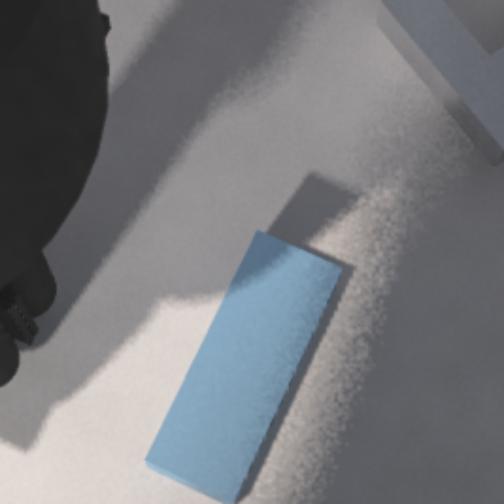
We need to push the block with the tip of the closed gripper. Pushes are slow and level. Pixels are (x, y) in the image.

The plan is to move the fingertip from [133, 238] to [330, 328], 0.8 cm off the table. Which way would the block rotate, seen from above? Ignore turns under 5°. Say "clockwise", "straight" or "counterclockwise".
clockwise
